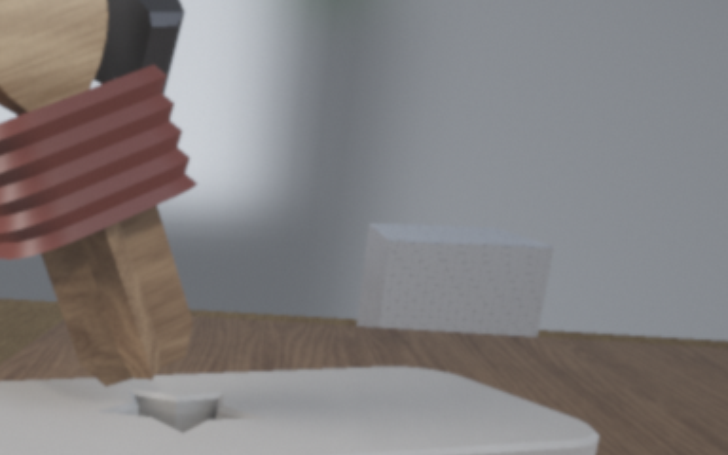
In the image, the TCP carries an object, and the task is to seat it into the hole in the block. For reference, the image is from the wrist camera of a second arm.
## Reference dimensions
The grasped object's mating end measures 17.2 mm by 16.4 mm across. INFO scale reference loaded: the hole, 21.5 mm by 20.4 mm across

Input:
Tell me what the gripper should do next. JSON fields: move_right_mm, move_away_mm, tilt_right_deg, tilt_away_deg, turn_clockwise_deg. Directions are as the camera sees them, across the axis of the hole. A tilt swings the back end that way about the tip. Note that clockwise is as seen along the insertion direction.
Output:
{"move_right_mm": 5.6, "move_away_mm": 0.1, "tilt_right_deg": 20, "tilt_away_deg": 6, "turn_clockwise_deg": 11}

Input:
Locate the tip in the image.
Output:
(142, 368)

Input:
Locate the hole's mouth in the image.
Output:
(178, 407)

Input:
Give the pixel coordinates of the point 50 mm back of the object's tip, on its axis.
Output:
(25, 17)

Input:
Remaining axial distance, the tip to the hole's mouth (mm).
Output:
5.7 mm

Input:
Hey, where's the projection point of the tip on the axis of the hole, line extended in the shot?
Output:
(180, 370)

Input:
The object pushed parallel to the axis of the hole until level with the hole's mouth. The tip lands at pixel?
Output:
(140, 405)

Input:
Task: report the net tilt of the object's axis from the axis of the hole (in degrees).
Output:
21°
